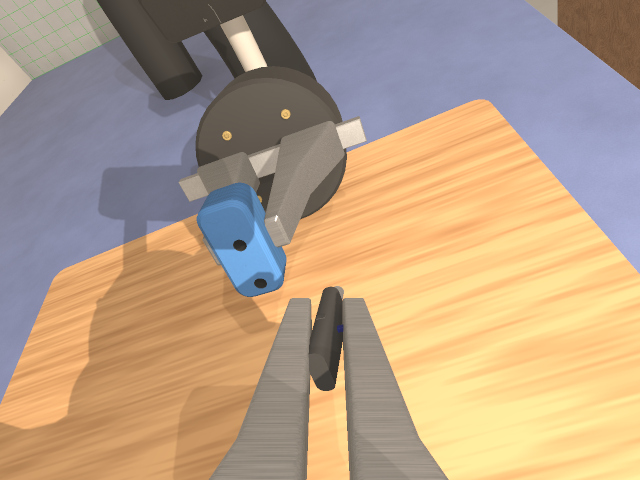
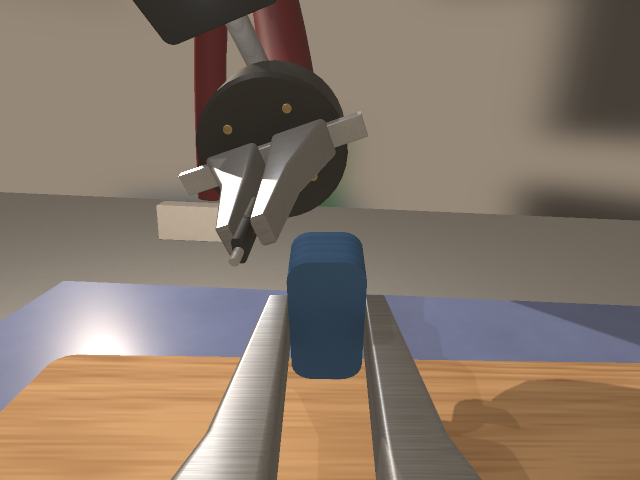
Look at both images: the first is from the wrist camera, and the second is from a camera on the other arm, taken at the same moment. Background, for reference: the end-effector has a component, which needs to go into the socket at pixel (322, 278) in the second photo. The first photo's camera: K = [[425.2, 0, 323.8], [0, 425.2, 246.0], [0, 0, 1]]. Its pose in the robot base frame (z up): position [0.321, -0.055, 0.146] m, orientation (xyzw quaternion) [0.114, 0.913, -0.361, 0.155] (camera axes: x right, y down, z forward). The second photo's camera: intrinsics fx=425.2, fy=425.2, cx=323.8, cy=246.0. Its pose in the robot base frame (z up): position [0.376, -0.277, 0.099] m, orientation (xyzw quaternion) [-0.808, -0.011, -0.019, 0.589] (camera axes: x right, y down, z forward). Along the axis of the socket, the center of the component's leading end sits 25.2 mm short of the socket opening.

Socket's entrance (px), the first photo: (239, 245)
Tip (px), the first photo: (337, 291)
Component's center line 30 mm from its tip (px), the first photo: (322, 360)
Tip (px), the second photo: (233, 262)
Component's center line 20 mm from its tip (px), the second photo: (248, 229)
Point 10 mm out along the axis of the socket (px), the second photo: (322, 259)
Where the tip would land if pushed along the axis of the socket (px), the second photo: (218, 309)
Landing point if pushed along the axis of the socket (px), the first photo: (335, 246)
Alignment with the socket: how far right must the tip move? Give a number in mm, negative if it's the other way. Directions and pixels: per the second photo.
28.6
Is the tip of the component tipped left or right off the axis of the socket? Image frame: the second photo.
Left
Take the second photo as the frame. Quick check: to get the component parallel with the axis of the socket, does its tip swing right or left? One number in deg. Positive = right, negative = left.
5
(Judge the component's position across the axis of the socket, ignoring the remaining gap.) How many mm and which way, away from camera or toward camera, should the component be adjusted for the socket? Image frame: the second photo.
18.3 mm toward the camera.
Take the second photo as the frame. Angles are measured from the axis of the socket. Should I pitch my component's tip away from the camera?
No.
